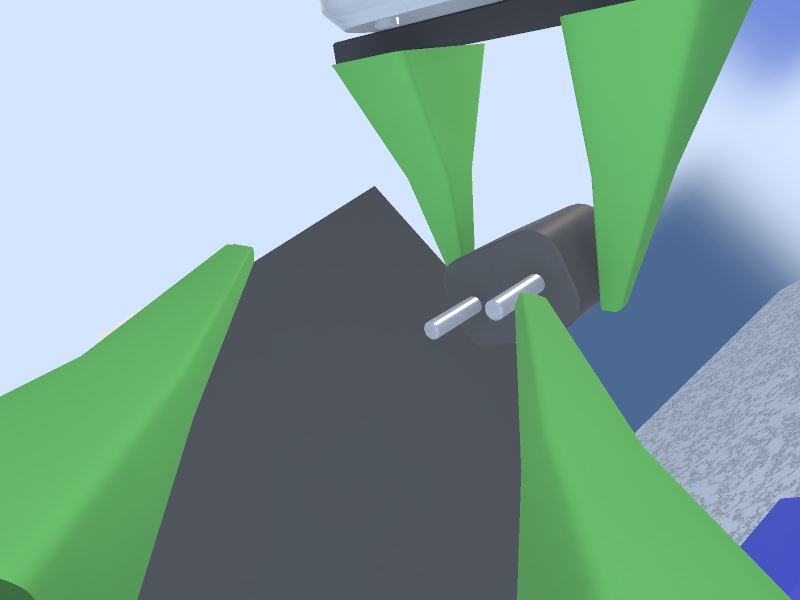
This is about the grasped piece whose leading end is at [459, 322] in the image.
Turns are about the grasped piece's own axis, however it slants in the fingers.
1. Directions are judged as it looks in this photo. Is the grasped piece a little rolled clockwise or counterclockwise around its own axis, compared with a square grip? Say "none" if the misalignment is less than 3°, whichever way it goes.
Counterclockwise
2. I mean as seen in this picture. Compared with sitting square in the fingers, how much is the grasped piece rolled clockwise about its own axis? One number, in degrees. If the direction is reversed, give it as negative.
-24
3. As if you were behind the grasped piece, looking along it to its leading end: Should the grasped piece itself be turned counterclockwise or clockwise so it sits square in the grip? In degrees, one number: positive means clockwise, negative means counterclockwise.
-24
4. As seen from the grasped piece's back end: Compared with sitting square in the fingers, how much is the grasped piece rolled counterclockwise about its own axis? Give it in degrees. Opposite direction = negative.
-24
